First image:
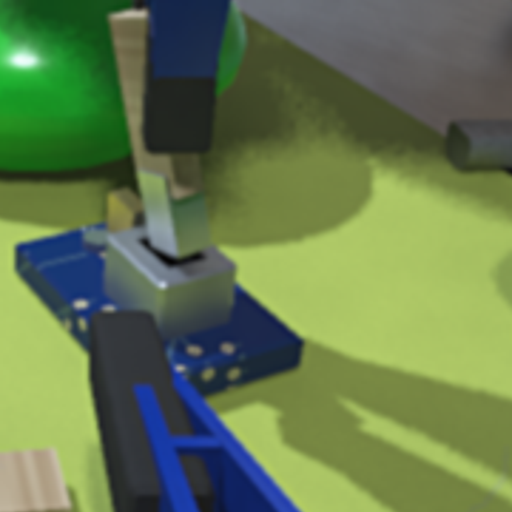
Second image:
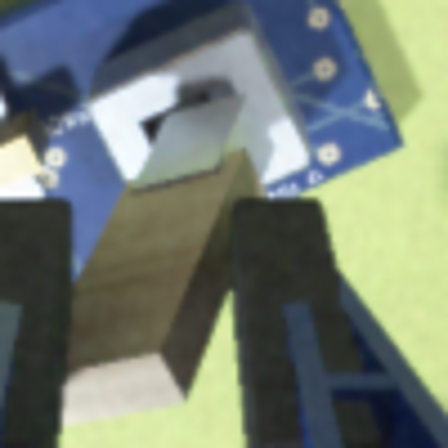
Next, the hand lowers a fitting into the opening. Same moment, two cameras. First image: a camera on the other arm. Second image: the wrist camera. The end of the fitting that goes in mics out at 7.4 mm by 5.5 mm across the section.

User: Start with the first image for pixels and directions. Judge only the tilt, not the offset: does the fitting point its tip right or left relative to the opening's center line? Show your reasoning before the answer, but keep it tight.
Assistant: Tip at (181, 247)
30 mm back along its center line: (144, 37)
If it were straight, that would be at (203, 47)
The difference has a component of 60.6 px left
At about 7.73 px/mm, that's 60.6 / 7.73 = 7.8 mm
Its back end leans asin(7.8 / 30) = 15° that way, so its tip points right
=> Right
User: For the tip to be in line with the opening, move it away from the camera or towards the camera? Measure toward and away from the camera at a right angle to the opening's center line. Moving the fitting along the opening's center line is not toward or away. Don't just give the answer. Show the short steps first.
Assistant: The first image: tip at (181, 247), opening at (171, 249)
The second image: tip at (223, 128), opening at (200, 134)
Let g be the gap along the axis, d the offset away from the first image's camera, and s the offset to the right in the first image
s ≈ 1.3 mm
In the first image it looks 0.4 mm out along the axis: 0.86 g + 0.52 d = 0.4
In the second image it looks 1.9 mm across the axis (right is positive): -0.98 d + 0.2 s = 1.9
Solving: g = 1.5 mm, d = -1.7 mm
=> Away
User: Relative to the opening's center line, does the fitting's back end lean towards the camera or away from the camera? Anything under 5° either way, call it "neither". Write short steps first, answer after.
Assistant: If it were straight, the fitting would be seen about 59° from end-on
It's seen about 72° from end-on
Its back end leans 72 - 59 = 13° away from the camera, so its tip points towards the camera
=> Away
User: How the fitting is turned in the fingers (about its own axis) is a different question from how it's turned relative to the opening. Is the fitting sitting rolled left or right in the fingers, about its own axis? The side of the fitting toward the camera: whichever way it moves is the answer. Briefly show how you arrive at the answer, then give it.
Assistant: Across its tip, its midline runs from (164, 252) to (197, 241)
Square in the fingers, that would run from (161, 250) to (200, 243)
So it's rolled about 26° right
=> Right
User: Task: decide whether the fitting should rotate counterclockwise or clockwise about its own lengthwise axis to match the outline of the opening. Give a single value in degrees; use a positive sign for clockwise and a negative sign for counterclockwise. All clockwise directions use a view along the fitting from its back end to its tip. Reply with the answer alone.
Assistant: -2
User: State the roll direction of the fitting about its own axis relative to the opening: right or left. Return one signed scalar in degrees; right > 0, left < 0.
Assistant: -2
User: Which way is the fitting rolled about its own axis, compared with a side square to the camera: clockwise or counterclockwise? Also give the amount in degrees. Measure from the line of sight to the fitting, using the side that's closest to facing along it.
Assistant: 28° counterclockwise
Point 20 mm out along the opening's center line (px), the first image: (185, 122)
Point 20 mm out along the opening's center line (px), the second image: (201, 227)
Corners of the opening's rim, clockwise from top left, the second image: (136, 121), (229, 79), (263, 146), (171, 188)
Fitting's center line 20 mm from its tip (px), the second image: (158, 272)
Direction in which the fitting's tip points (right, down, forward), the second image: [0.27, -0.47, 0.84]
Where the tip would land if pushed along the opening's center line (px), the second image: (222, 122)
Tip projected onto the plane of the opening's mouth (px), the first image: (180, 256)
